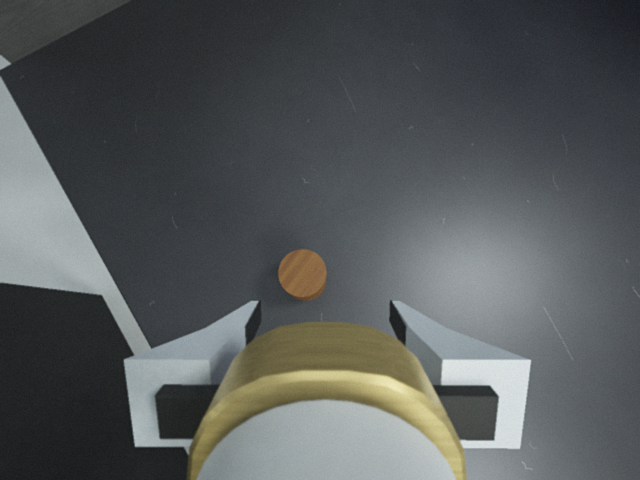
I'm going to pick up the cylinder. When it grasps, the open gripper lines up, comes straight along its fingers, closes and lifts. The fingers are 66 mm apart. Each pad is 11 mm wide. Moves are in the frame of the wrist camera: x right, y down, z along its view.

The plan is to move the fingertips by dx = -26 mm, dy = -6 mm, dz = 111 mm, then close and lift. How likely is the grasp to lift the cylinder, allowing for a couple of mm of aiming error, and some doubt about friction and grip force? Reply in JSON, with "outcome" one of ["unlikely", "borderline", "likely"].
{"outcome": "likely"}

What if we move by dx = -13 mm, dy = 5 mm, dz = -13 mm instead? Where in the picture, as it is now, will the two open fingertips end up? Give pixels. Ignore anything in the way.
(229, 327) and (368, 327)

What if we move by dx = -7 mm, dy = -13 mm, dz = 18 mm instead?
(255, 280) and (370, 280)
